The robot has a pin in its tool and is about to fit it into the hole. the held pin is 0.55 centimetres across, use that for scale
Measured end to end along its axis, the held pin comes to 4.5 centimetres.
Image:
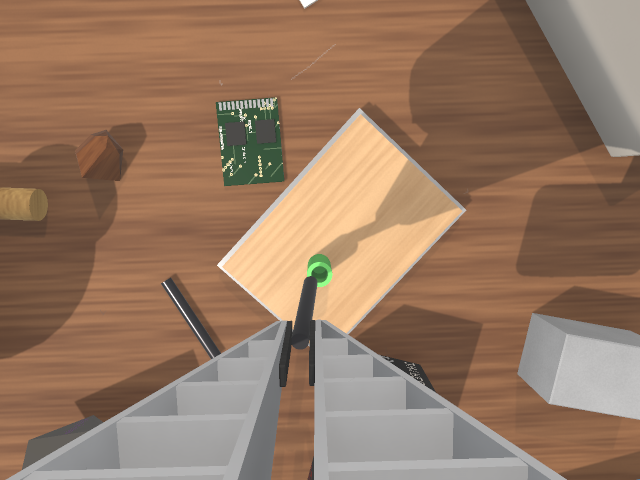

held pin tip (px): [310, 282]
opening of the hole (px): [319, 274]
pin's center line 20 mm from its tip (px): [306, 305]
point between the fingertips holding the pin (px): [301, 328]
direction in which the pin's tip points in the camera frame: [0.05, -0.31, 0.95]
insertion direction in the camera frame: [-0.02, -0.12, 0.99]
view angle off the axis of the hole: 11 deg
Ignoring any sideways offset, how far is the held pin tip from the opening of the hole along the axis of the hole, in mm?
Unclear when looking along the axis: about 0 to 19 mm. A side view would settle it.
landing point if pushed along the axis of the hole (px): [310, 277]
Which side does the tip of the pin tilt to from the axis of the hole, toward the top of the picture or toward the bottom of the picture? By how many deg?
11 deg up
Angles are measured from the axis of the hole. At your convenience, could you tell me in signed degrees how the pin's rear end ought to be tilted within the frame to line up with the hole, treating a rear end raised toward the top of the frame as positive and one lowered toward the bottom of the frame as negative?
+11°
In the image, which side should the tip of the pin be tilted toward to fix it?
Left
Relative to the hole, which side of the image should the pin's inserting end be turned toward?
Left
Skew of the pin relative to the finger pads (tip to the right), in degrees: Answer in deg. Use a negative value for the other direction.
4
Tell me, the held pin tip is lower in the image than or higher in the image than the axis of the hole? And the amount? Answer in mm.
1 mm lower
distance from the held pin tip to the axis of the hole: 4 mm
